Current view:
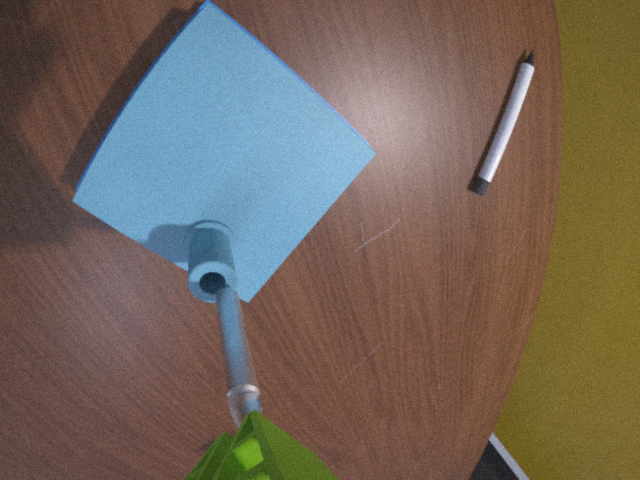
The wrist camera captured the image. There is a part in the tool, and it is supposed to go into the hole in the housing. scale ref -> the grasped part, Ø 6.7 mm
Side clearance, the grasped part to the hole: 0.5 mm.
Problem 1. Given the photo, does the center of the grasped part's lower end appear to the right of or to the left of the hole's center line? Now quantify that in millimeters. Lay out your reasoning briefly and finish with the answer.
Leading end at x=226, y=296, hole at x=212, y=283
Gap along the axis ≈ 2.0 mm
Pushed straight in, it lands at x=226, y=291
Its miss has a component of 12.6 px to the right
Scale that way ≈ 3.46 px/mm
Offset = 12.6 / 3.46 = 3.6 mm
Answer: 3.6 mm right

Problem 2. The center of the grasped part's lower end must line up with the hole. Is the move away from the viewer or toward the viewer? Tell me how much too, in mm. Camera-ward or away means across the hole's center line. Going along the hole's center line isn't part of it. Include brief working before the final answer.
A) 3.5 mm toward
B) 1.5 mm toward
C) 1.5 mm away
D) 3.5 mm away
Leading end at x=226, y=296, hole at x=212, y=283
Gap along the axis ≈ 2.0 mm
Pushed straight in, it lands at x=226, y=291
Its miss has a component of 10.0 px away from the viewer
Scale that way ≈ 2.84 px/mm
Offset = 10.0 / 2.84 = 3.5 mm
Answer: A

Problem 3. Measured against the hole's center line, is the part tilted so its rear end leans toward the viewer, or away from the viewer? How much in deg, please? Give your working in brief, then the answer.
Leading end at x=226, y=296
30 mm back along its center line: x=239, y=375
If it were straight, that would be at x=241, y=378
The difference has a component of 3.1 px toward the viewer
At about 2.85 px/mm, that's 3.1 / 2.85 = 1.1 mm
Its rear end leans asin(1.1 / 30) = 2° that way, so its leading end points away from the viewer
Answer: 2° toward
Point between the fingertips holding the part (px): x=264, y=446
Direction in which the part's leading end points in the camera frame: [-0.32, -0.40, 0.86]
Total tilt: 2°
